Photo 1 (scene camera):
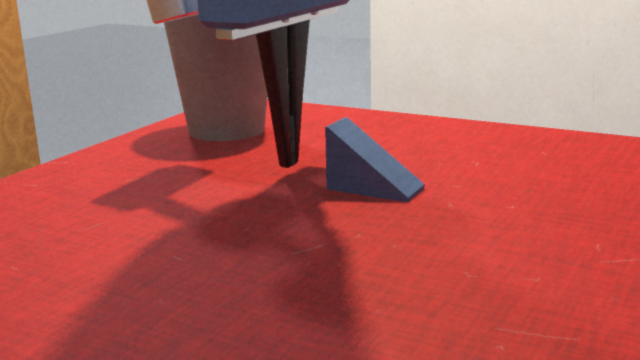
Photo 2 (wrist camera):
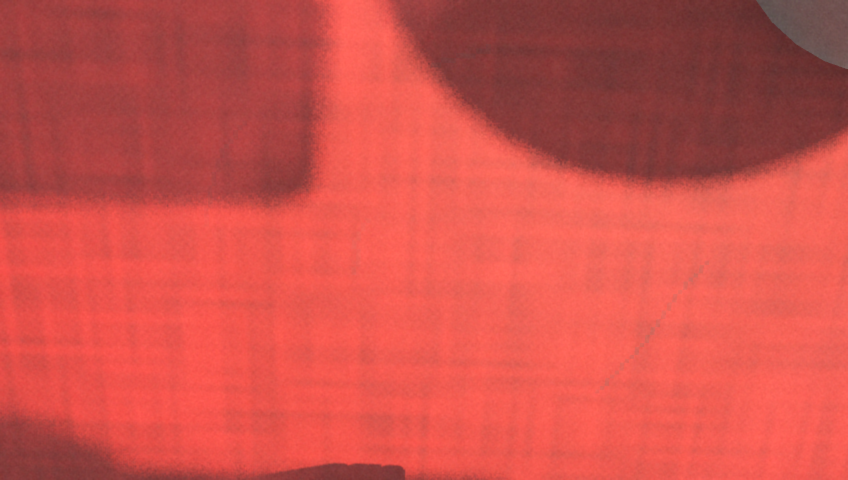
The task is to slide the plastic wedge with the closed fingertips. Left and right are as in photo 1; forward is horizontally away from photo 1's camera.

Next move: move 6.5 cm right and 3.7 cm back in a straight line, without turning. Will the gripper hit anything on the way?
Yes
